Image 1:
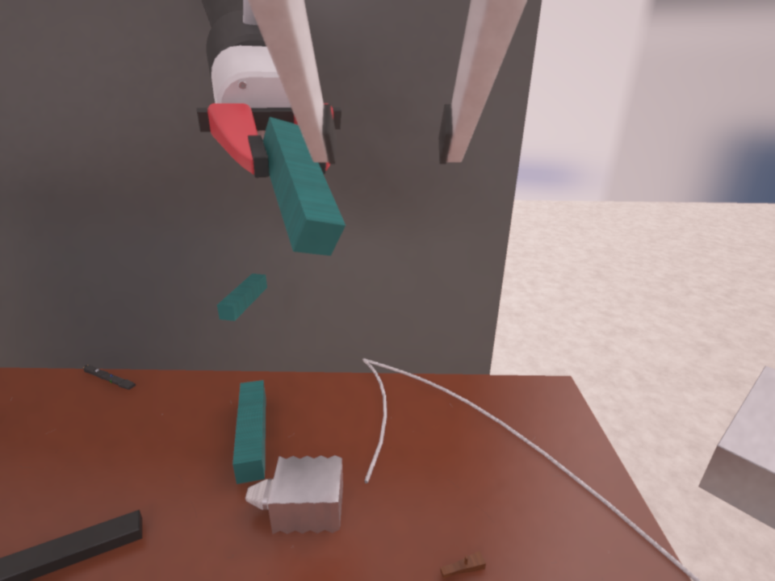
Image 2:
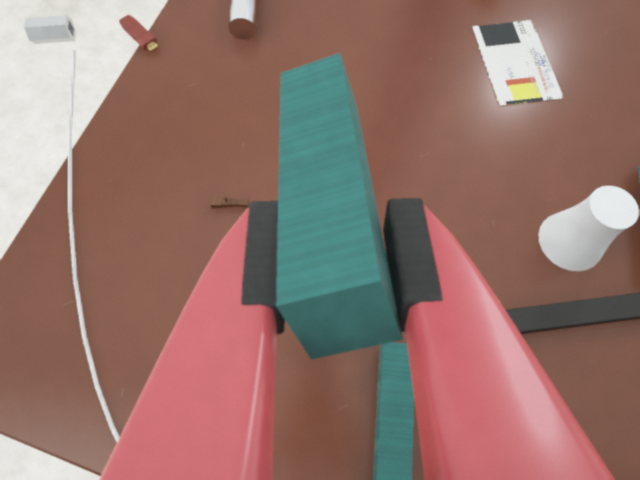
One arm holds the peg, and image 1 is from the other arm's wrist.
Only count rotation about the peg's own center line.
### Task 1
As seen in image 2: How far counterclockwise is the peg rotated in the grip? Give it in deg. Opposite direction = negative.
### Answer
18
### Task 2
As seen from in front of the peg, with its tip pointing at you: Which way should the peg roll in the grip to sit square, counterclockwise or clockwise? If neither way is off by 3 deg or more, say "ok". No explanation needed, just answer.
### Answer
Counterclockwise
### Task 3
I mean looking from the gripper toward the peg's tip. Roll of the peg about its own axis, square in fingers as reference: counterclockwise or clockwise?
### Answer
Counterclockwise
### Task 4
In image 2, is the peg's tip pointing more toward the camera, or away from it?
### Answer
Away
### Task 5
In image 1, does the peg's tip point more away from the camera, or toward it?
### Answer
Toward
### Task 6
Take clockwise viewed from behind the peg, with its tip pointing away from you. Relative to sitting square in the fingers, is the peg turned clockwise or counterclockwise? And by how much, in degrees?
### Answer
18 deg counterclockwise
